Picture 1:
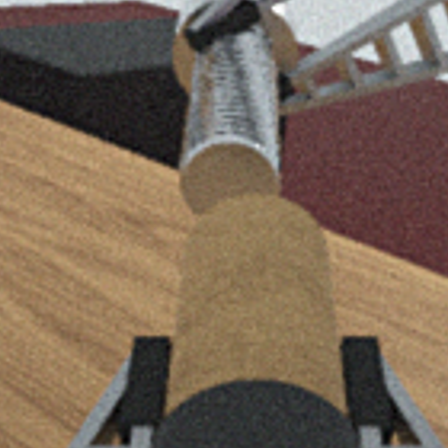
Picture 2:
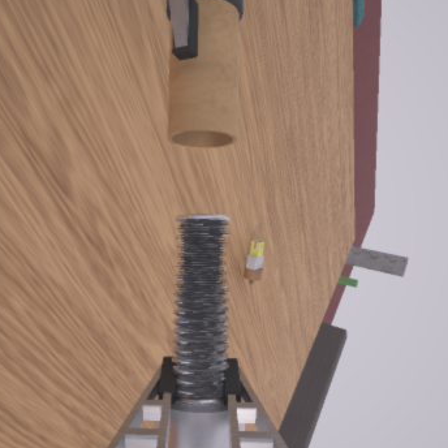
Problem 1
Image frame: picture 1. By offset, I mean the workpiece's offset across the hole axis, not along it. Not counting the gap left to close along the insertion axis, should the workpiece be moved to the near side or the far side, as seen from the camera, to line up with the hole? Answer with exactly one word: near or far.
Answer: near
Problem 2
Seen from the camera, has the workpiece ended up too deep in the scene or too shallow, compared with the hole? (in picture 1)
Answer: Too deep
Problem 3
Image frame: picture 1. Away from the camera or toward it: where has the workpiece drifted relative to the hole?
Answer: Away from it
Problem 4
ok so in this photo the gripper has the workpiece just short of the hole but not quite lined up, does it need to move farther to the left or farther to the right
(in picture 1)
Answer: farther to the right
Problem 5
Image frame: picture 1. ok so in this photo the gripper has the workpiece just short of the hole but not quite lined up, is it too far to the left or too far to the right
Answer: too far to the left
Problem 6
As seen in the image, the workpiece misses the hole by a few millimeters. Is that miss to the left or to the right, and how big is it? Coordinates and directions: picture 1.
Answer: To the left, 5 mm
